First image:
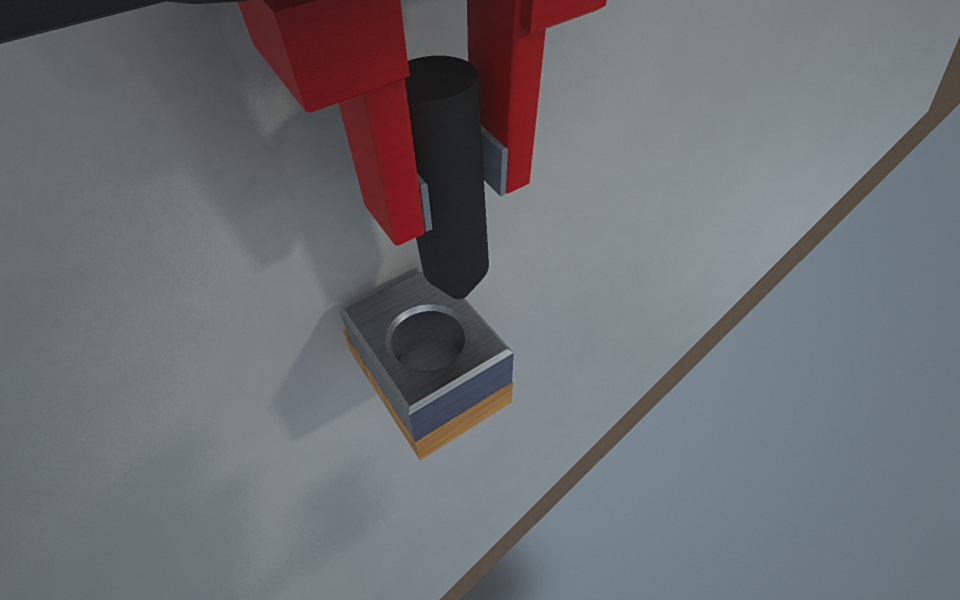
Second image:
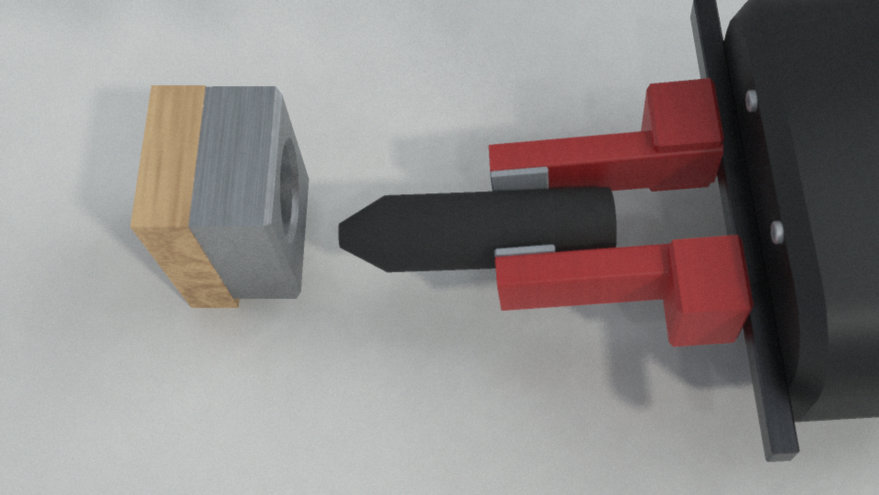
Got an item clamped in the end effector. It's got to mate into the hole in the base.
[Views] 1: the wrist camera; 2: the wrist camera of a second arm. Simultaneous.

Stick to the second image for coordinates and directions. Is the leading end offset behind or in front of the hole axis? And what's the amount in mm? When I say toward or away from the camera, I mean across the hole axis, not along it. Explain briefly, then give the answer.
The second image: leading end at (339, 235), hole at (289, 190)
The first image: leading end at (459, 291), hole at (427, 336)
Let g be the gap along the axis, d the offset away from the second image's camera, and s the offset downward in the second image
s ≈ 11.5 mm
In the second image it looks 12.3 mm out along the axis: 0.98 g + 0.18 d = 12.3
In the first image it looks 12.0 mm across the axis (right is positive): -0.75 d + 0.66 s = 12.0
Solving: g = 13.6 mm, d = -5.9 mm
Final answer: In front, 5.9 mm
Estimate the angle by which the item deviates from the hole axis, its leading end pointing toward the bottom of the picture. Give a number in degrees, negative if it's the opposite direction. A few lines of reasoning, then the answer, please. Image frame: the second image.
Leading end at (339, 235)
50 mm back along its center line: (536, 228)
If it were straight, that would be at (536, 235)
The difference has a component of 7.0 px toward the top of the picture
At about 3.95 px/mm, that's 7.0 / 3.95 = 1.8 mm
Its rear end leans asin(1.8 / 50) = 2° that way, so its leading end points toward the bottom of the picture
Final answer: 2
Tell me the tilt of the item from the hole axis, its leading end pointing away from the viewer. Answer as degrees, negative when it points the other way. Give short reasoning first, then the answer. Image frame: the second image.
If it were straight, the item would be seen about 83° from end-on
It's seen about 84° from end-on
Its rear end leans 84 - 83 = 1° away from the viewer, so its leading end points toward the viewer
Final answer: -1
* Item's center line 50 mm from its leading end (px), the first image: (440, 154)
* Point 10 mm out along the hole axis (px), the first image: (424, 317)
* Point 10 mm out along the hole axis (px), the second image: (328, 190)
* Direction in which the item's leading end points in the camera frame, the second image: [-1.00, 0.04, 0.00]
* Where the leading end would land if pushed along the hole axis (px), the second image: (286, 235)
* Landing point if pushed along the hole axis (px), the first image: (461, 319)
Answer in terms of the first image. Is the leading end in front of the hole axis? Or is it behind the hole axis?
Behind
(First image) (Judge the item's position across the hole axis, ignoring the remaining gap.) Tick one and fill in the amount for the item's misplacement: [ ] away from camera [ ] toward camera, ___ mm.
Away from camera, 5.5 mm
